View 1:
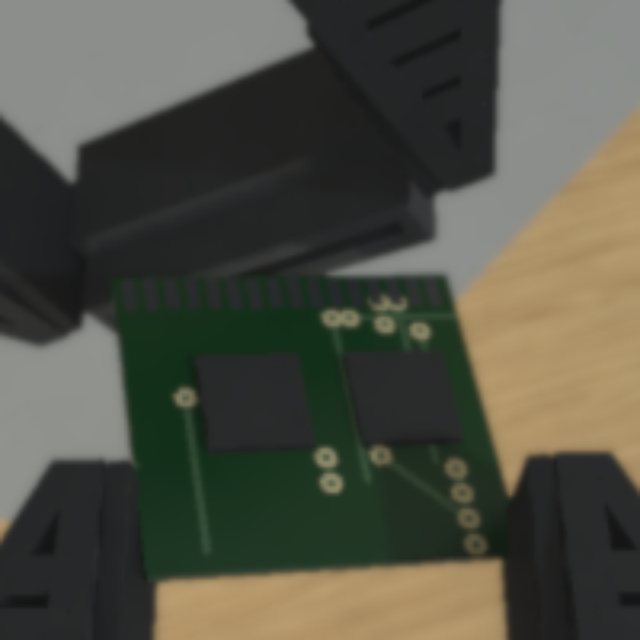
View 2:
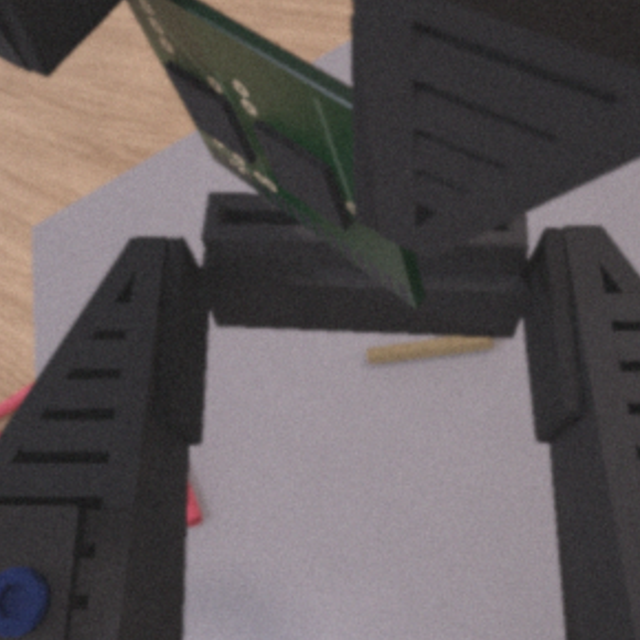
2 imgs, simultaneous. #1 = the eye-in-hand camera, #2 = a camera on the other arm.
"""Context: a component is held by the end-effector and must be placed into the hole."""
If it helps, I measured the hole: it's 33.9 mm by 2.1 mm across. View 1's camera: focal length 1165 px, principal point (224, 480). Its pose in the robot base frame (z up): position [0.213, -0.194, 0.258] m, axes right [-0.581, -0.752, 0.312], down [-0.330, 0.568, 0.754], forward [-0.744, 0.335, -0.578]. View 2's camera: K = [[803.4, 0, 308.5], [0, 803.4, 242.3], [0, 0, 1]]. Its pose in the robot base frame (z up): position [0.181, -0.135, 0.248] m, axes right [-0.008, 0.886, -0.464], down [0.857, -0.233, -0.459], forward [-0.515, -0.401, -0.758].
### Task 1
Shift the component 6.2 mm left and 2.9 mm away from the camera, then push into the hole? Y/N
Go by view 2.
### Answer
No. That move goes the wrong way. Swing the component's back end 10.1° right, pivoting on its leading end. Roll it 40.9° counterclockwise, as seen from its back end. Move the component 6.2 mm right and 2.9 mm away from the camera. Then guide it straight in.
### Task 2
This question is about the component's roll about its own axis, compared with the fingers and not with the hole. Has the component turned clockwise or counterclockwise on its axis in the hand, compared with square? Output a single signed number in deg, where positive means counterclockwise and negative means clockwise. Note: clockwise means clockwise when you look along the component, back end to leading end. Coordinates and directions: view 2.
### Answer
-13.6
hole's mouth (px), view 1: (249, 279)
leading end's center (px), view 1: (282, 279)
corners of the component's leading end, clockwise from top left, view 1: (112, 276), (446, 272), (441, 282), (110, 286)
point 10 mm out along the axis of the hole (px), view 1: (248, 365)
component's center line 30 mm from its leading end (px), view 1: (337, 558)
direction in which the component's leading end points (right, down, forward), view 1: [-0.13, -0.88, 0.46]
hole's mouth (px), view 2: (363, 217)
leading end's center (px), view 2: (310, 223)
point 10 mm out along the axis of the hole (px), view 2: (362, 167)
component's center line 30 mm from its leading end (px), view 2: (226, 28)
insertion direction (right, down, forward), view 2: [0.06, 0.51, 0.86]
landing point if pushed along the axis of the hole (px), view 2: (312, 240)
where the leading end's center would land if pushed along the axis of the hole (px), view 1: (282, 247)
